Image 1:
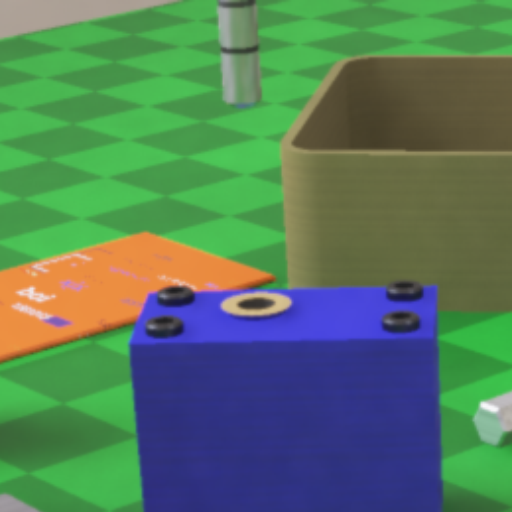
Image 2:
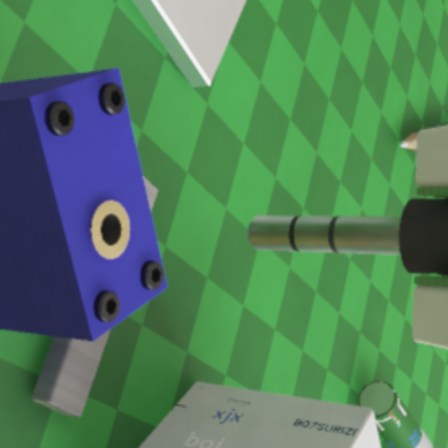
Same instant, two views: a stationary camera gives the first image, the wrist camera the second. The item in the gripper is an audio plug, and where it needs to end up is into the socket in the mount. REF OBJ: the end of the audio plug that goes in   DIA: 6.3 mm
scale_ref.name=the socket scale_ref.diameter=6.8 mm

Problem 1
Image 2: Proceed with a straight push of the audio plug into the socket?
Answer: Yes. It's lined up and straight, so guide it straight in.
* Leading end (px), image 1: (243, 104)
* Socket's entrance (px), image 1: (256, 304)
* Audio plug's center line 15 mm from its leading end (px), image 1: (237, 13)
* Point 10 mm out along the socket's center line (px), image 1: (252, 248)
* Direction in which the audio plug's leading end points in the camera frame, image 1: [0.03, 0.88, 0.47]
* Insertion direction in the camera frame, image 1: [0.03, 0.88, 0.47]
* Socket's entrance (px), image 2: (111, 229)
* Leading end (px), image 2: (253, 232)
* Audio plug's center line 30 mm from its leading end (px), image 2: (412, 235)
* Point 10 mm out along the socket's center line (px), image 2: (148, 230)
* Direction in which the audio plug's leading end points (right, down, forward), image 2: [-0.82, -0.02, 0.57]
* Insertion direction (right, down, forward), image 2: [-0.82, -0.02, 0.57]
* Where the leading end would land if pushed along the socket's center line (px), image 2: (111, 229)
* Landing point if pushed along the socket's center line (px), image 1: (256, 304)
